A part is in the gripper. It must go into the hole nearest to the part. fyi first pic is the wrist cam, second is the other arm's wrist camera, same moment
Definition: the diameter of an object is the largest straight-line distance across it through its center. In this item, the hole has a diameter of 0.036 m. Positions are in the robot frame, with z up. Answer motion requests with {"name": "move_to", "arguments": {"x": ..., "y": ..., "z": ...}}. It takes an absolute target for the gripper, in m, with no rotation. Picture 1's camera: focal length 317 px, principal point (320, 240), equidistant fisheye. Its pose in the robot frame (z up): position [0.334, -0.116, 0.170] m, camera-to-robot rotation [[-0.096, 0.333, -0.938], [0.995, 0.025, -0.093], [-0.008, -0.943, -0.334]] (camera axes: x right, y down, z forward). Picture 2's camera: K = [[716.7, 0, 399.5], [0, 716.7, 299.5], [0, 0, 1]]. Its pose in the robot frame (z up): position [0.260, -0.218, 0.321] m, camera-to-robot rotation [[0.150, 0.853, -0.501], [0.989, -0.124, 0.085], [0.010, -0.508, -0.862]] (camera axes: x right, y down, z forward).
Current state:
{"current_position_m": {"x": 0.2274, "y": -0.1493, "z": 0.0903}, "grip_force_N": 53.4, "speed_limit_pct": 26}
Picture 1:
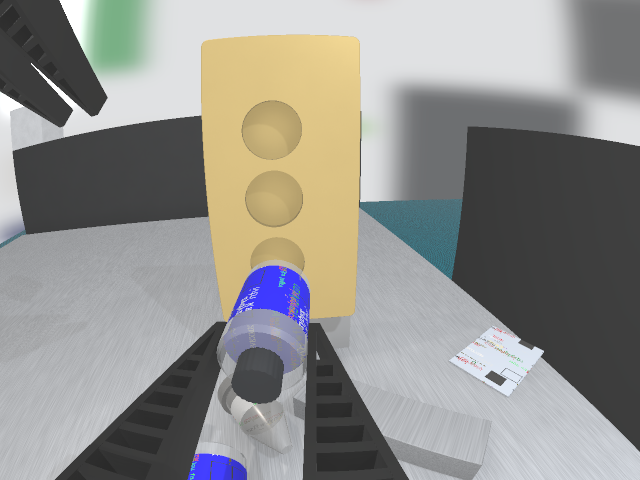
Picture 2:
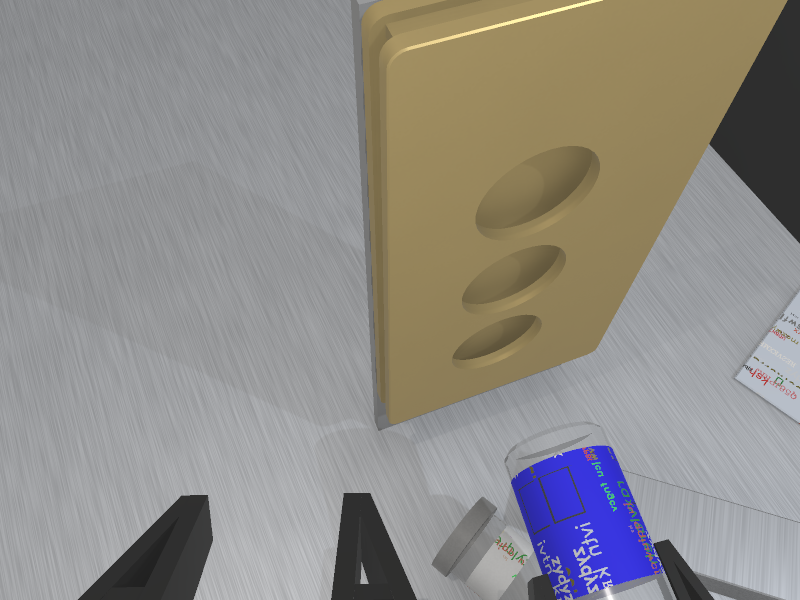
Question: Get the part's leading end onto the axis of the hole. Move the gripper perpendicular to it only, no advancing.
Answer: {"name": "move_to", "arguments": {"x": 0.2275, "y": -0.1497, "z": 0.0869}}
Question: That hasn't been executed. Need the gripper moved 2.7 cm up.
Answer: {"name": "move_to", "arguments": {"x": 0.2274, "y": -0.1493, "z": 0.1173}}
